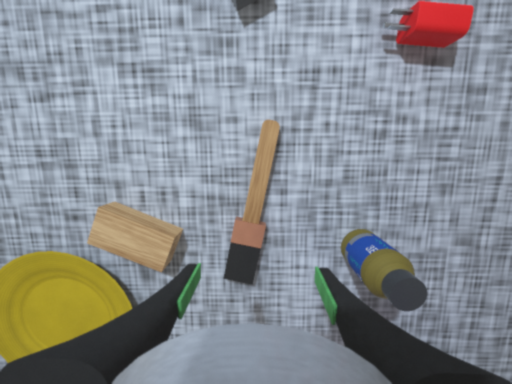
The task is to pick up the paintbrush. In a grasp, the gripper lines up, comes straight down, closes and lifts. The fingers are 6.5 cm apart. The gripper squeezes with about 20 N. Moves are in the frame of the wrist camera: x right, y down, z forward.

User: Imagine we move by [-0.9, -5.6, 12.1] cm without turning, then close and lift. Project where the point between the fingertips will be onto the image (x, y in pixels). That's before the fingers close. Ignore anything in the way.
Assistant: [248, 182]

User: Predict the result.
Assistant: It's held firmly, and lifts cleanly.

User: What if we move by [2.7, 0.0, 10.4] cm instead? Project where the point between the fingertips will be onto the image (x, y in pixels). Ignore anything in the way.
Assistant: [284, 237]

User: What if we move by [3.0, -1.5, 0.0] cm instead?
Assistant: [309, 245]

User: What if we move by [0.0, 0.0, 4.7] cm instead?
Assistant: [257, 251]
